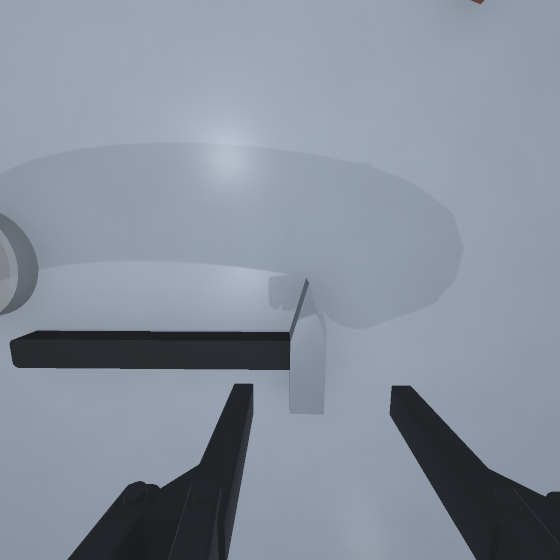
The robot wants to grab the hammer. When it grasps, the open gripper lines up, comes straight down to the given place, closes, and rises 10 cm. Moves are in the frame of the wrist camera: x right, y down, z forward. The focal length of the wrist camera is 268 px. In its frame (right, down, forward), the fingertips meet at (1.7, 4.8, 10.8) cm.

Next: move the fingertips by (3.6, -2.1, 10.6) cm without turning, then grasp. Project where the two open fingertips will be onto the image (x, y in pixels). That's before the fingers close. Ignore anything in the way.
(311, 313) and (381, 313)

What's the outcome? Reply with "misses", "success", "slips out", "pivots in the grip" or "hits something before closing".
hits something before closing

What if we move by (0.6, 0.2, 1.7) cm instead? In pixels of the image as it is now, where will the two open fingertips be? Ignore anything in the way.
(270, 386) and (388, 388)

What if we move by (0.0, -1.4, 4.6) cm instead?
(261, 338) and (357, 339)

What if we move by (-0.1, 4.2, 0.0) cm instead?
(249, 503) and (386, 506)

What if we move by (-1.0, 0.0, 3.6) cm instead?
(241, 368) and (343, 370)
